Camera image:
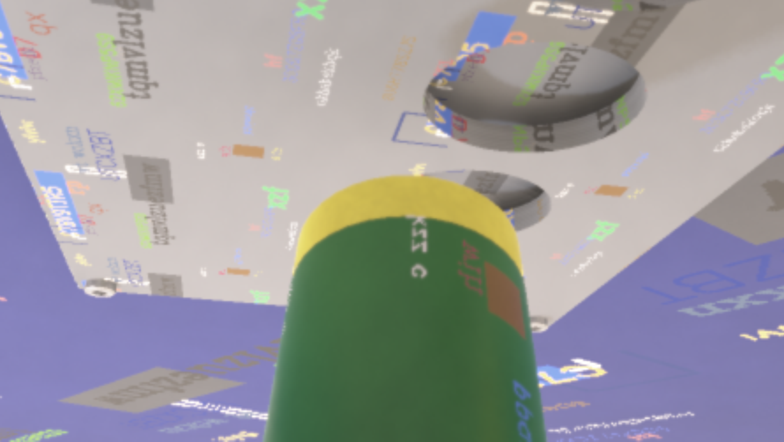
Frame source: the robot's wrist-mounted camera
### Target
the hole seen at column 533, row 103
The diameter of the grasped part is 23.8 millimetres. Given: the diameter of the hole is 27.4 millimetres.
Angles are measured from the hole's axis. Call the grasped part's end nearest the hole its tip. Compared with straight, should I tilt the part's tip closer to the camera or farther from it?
Closer to the camera.
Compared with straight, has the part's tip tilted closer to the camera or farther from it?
Farther from the camera.
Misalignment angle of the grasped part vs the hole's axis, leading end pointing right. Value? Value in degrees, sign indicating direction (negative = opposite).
-2.1
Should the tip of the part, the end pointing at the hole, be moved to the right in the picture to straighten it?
Yes
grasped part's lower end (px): (408, 240)
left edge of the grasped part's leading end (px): (319, 243)
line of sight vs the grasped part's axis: 49.7°
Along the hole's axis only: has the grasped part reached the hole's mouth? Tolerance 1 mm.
no
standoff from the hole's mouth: 17.3 mm
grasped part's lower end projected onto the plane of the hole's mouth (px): (411, 101)
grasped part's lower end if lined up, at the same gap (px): (546, 243)
